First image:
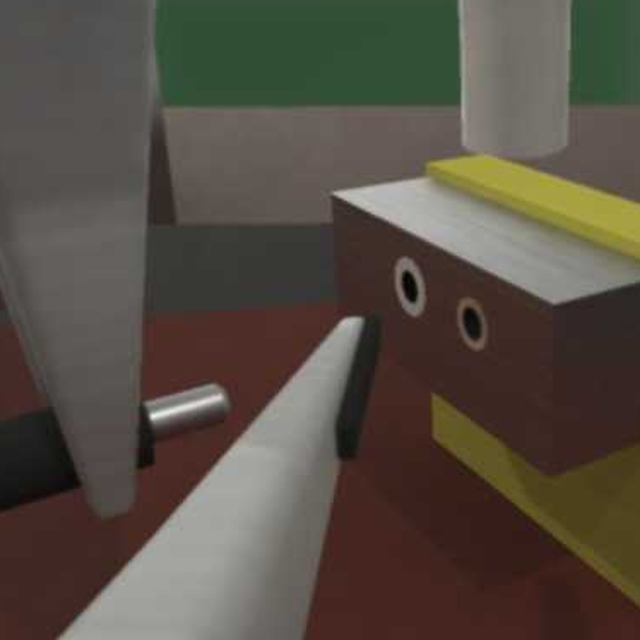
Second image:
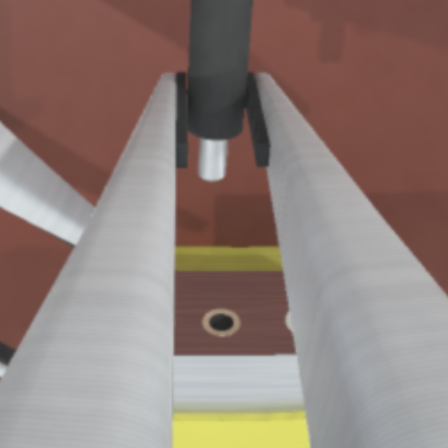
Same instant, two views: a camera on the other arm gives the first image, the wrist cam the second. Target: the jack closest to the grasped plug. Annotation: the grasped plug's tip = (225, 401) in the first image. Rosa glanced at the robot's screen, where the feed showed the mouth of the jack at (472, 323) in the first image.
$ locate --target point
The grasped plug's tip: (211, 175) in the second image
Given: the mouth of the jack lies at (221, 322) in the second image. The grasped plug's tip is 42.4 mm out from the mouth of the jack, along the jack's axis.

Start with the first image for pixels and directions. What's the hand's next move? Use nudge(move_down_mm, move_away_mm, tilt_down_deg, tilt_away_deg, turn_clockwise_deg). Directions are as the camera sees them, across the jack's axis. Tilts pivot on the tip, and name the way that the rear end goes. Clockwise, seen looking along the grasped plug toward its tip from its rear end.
nudge(-1.7, 3.5, -1, -2, 0)
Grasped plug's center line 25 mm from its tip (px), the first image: (24, 458)
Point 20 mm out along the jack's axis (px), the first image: (361, 353)
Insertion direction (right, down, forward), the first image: [0.83, -0.20, 0.52]
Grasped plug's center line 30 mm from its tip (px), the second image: (220, 30)
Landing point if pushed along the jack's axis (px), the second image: (204, 322)
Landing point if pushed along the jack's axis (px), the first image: (485, 331)
